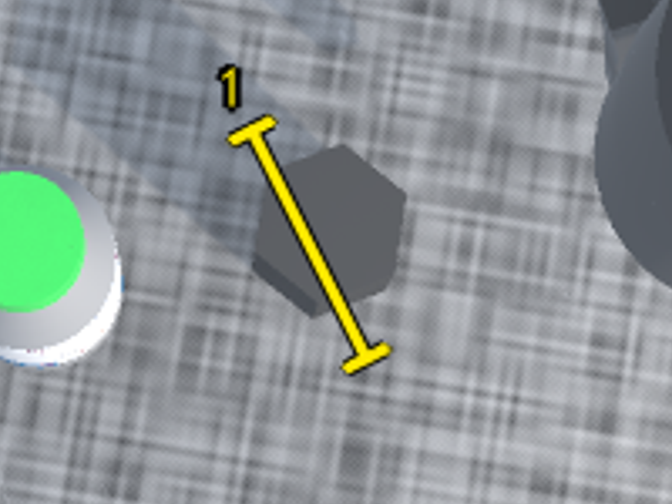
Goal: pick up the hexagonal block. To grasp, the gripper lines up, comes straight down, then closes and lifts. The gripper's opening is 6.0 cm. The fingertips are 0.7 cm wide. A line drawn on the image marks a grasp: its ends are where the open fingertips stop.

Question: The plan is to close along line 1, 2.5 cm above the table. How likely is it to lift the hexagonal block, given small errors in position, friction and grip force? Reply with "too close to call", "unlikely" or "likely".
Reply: likely
